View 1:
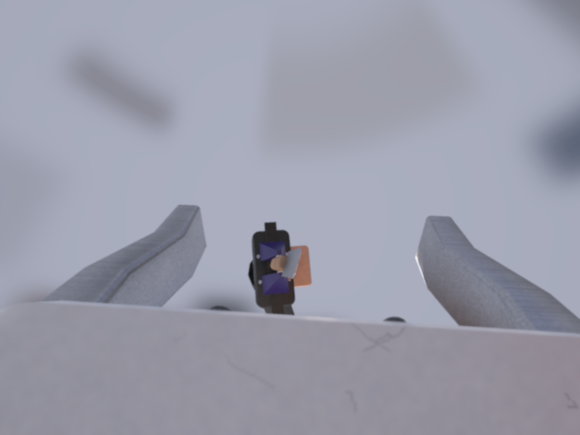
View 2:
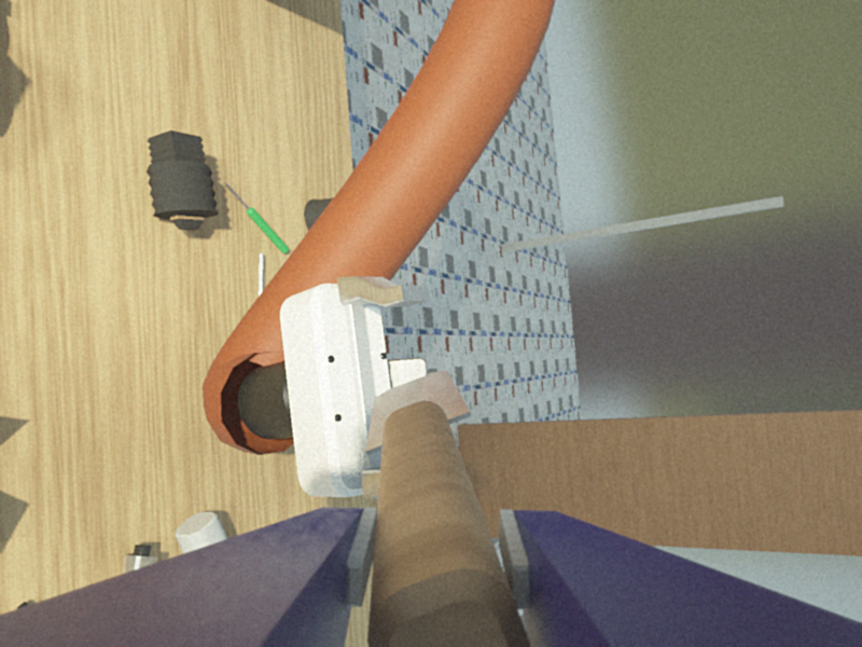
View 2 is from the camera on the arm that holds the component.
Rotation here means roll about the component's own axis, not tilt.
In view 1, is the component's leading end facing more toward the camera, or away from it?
toward

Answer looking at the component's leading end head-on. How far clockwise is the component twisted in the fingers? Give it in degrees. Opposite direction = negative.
21

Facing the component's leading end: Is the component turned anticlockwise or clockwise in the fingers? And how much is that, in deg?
21° clockwise
